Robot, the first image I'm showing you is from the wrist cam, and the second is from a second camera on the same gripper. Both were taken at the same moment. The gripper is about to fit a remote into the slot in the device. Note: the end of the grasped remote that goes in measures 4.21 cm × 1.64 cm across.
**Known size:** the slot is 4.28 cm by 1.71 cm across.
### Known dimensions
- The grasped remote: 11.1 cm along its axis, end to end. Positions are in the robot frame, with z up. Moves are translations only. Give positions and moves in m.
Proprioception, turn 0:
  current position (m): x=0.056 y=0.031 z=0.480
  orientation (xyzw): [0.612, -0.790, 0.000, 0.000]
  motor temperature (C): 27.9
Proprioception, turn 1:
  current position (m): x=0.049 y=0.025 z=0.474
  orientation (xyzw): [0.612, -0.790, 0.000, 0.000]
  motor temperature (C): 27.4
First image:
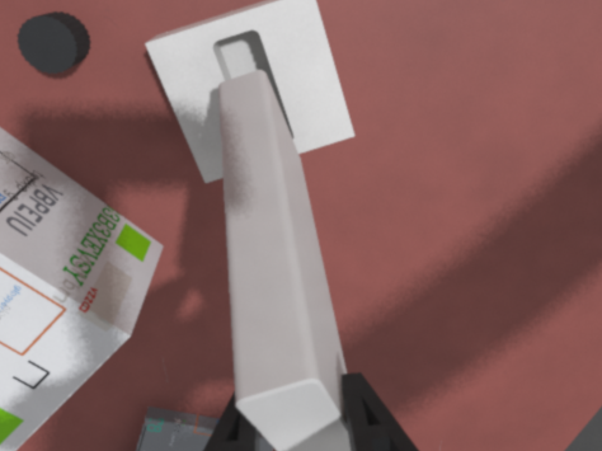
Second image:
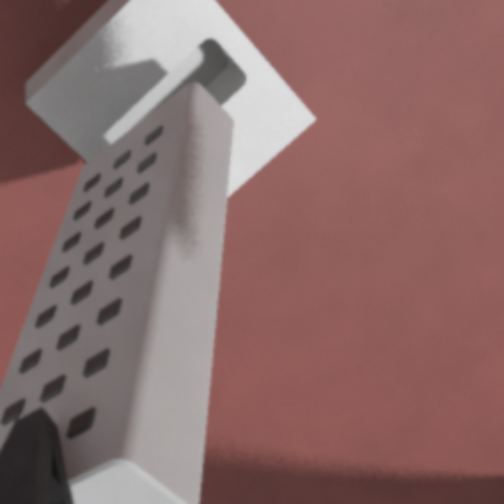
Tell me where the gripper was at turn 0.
x=0.056 y=0.031 z=0.480
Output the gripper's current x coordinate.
0.049
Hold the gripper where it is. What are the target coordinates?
x=0.049 y=0.025 z=0.474
